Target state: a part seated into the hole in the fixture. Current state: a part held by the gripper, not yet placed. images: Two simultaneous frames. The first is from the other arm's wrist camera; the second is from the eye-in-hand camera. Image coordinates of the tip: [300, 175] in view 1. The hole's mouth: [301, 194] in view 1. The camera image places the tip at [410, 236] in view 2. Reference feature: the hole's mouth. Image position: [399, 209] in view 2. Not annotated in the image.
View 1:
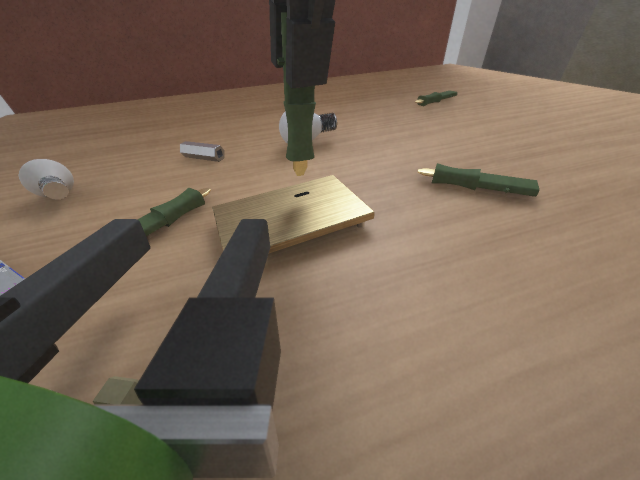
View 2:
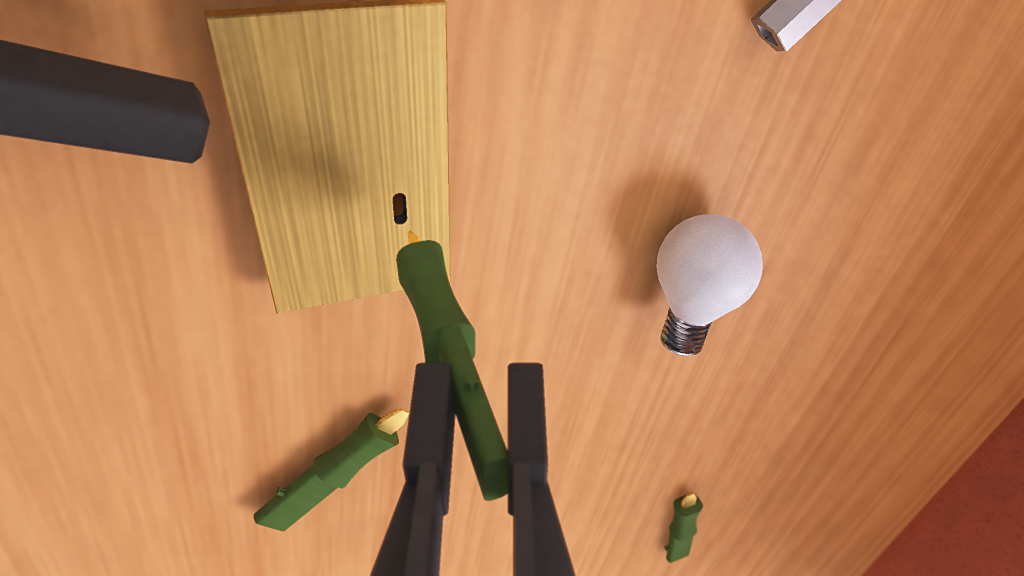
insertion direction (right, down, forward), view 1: [0.05, 0.75, 0.65]
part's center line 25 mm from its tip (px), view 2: [433, 302]
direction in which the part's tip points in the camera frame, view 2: [-0.32, -0.69, 0.65]
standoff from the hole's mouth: 13 mm
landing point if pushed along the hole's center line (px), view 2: [399, 210]
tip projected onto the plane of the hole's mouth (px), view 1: [302, 194]

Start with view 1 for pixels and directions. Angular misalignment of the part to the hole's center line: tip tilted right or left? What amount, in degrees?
6° left

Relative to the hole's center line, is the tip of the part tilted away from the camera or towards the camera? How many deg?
2° towards

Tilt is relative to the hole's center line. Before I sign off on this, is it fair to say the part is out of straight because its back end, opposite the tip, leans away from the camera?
Yes

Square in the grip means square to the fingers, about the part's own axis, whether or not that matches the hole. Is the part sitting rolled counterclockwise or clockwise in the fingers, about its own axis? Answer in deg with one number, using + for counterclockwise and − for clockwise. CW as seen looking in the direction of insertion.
-2

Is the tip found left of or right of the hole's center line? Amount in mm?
0 mm

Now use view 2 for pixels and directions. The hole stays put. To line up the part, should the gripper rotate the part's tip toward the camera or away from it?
Rotate the tip 5° away from the camera.

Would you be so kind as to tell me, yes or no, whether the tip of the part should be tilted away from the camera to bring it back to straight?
Yes
